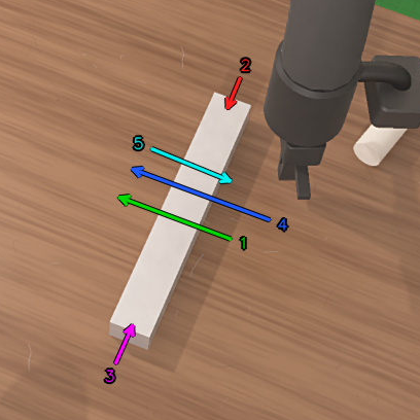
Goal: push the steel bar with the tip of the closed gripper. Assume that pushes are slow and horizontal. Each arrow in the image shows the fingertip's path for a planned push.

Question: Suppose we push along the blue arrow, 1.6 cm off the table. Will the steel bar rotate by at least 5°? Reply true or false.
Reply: true
